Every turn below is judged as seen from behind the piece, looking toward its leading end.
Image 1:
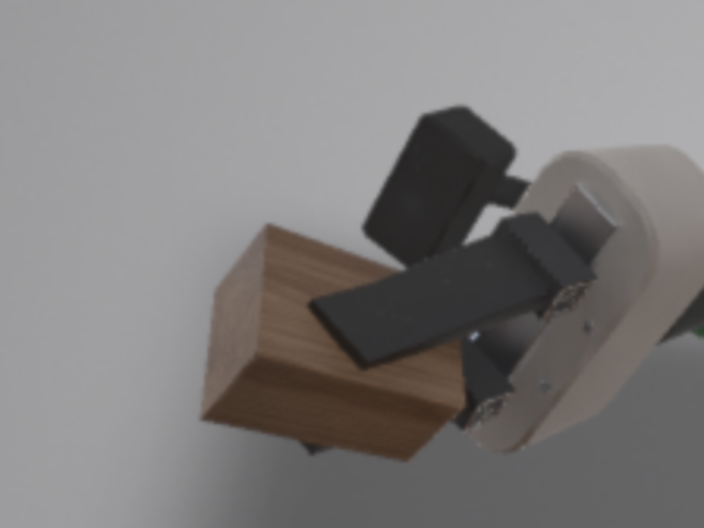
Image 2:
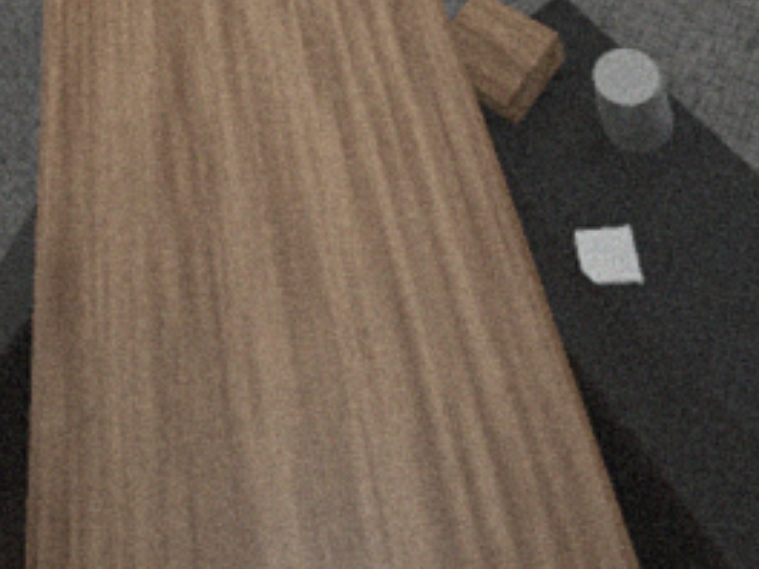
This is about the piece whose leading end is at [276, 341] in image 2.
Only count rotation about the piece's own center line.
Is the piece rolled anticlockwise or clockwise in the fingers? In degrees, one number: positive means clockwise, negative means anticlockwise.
-8
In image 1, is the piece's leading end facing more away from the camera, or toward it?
toward
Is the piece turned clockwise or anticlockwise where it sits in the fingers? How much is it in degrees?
8° anticlockwise
